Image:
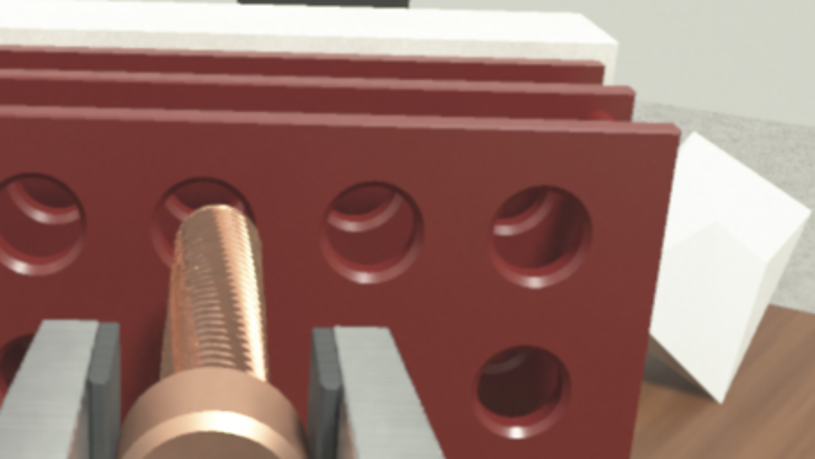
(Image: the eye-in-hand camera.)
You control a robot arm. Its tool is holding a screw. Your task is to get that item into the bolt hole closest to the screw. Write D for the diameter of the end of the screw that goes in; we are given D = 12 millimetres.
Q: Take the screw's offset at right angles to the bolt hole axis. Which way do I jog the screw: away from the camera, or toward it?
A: away
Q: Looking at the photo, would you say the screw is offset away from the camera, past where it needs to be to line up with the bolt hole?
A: No
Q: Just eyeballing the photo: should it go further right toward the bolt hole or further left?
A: It should go further left.
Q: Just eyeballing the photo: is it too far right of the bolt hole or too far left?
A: It's too far right.
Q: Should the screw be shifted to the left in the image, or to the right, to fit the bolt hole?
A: It should be shifted to the left.
